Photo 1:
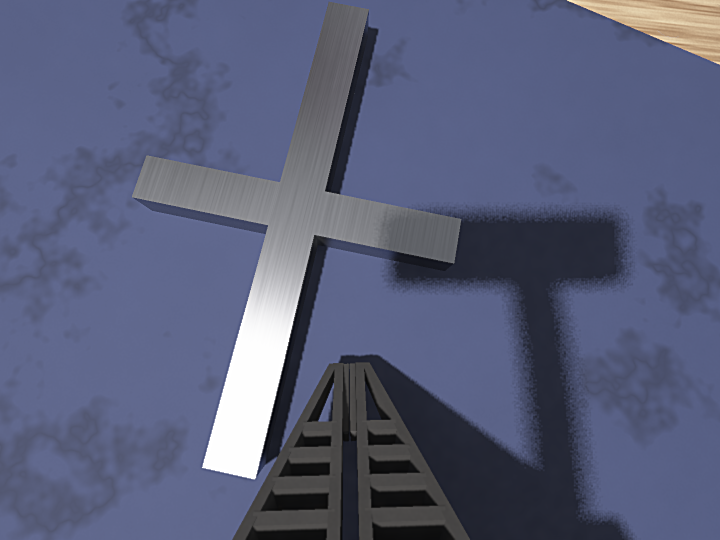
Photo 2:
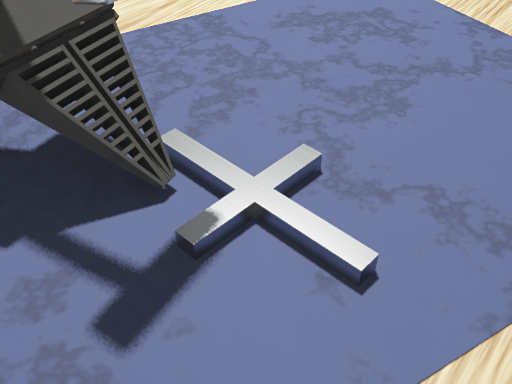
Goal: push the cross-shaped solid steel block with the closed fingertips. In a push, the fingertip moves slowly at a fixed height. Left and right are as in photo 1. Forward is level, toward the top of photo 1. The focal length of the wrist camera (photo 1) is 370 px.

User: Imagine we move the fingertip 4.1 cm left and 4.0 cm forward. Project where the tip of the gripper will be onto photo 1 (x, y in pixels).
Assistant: (222, 237)

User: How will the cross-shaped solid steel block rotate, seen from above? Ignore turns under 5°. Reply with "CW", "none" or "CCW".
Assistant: CW
